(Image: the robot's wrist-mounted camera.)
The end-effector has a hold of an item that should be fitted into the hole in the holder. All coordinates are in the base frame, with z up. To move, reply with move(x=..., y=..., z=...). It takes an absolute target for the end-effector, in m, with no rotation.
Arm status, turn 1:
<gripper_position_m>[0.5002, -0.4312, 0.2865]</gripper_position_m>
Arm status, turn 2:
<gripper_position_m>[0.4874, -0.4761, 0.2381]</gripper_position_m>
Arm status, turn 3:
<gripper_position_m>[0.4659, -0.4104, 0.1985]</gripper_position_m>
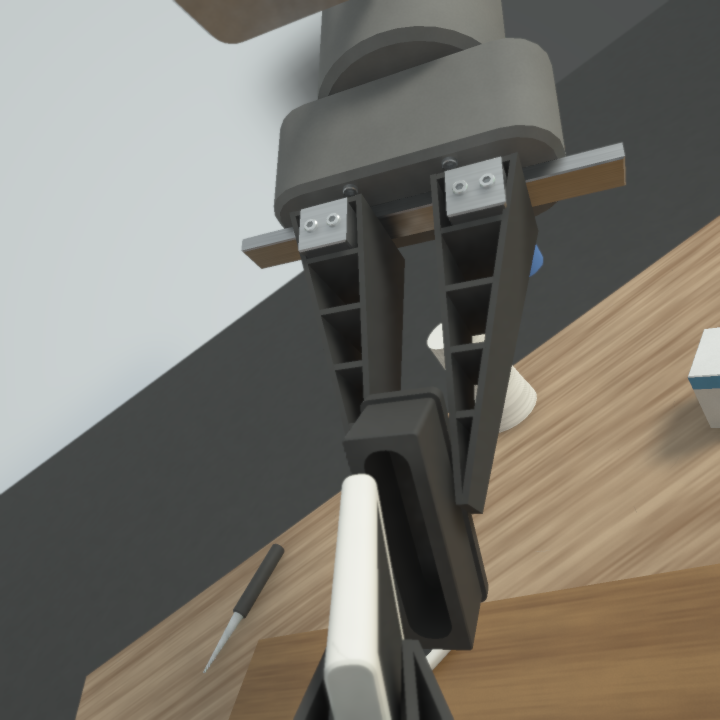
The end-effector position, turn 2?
[0.4874, -0.4761, 0.2381]
